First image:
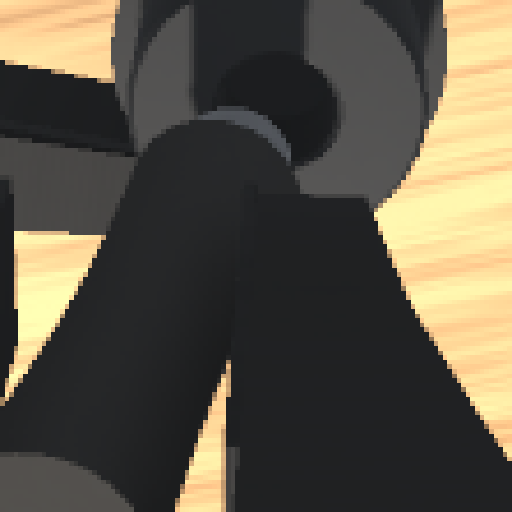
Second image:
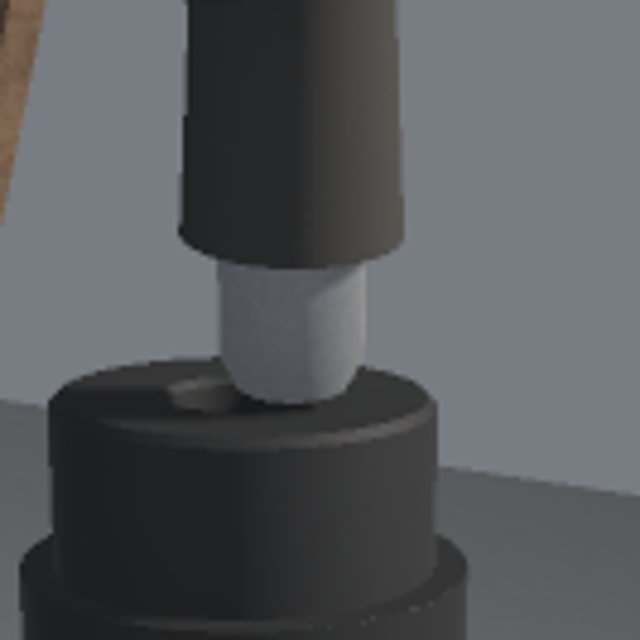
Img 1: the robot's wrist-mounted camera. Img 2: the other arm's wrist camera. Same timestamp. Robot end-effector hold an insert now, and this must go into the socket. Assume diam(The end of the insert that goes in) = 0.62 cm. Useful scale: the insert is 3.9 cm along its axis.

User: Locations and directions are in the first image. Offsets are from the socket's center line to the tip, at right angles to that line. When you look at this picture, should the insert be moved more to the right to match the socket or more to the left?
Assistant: right
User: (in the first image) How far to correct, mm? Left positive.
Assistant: -2 mm
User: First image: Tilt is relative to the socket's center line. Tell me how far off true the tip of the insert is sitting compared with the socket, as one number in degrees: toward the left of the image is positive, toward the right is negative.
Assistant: -9.8°
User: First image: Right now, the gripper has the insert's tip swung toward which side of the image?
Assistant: Right
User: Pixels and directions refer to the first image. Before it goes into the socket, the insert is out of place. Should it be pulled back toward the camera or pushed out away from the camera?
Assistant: Pulled back
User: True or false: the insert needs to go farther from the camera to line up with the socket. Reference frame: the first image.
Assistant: False
